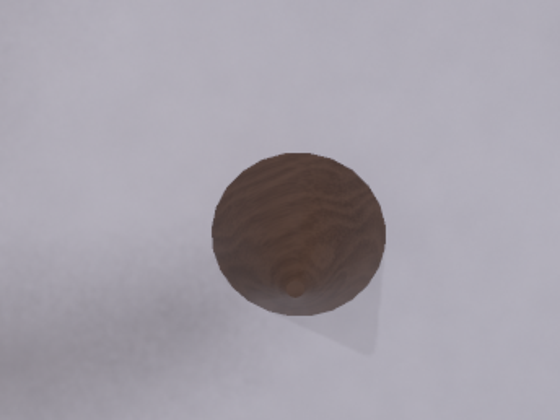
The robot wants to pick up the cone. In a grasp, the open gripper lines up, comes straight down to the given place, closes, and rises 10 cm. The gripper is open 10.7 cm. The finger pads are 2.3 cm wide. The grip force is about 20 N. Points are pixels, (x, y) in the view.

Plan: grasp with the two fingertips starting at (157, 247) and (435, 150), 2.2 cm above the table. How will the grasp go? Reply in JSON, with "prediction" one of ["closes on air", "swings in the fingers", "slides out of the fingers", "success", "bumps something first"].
{"prediction": "slides out of the fingers"}
